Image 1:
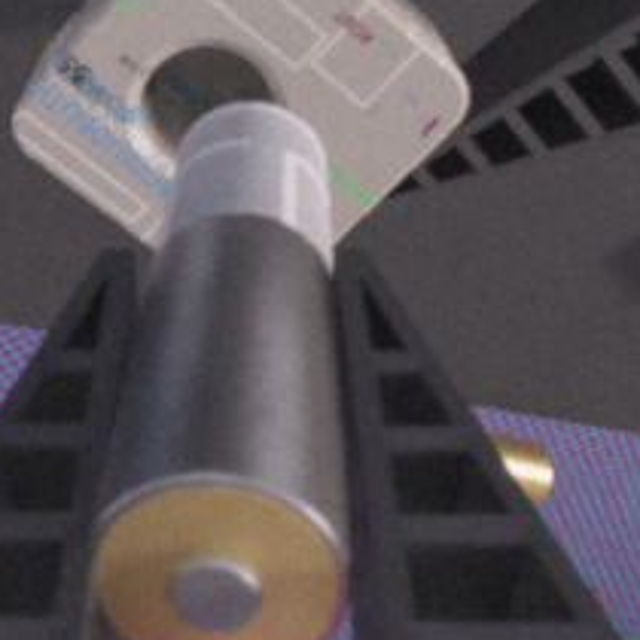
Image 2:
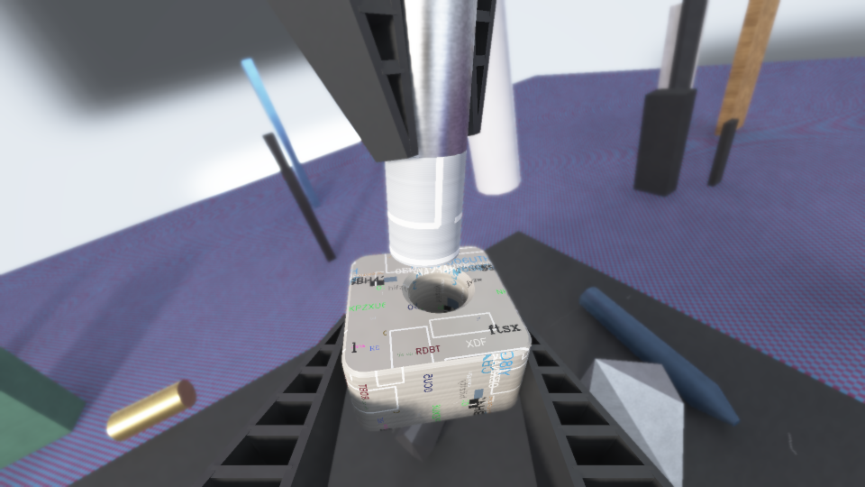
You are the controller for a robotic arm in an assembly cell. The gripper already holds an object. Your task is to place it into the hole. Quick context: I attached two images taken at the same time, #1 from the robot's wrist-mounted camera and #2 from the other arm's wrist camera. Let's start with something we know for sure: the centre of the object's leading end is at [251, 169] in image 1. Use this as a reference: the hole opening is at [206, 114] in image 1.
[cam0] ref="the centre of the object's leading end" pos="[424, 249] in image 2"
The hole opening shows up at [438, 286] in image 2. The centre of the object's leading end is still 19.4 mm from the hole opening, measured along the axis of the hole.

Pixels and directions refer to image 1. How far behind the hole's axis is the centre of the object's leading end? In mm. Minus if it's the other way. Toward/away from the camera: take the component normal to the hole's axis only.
-0.2
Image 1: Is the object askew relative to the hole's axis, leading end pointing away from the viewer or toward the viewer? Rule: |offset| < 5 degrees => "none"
none
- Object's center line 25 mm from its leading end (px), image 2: [425, 167]
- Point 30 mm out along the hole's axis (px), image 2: [438, 210]
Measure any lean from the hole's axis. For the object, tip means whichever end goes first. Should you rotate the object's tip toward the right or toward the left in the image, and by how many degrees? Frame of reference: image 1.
Toward the left, 3°
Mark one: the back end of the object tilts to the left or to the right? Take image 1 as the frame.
left
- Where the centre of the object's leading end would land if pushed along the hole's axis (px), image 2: [425, 297]
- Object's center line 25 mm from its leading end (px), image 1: [242, 267]
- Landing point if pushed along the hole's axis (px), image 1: [249, 113]
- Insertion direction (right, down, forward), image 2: [0.00, 0.84, 0.54]
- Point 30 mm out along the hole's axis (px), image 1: [200, 205]
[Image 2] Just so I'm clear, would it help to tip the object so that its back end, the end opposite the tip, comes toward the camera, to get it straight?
Yes
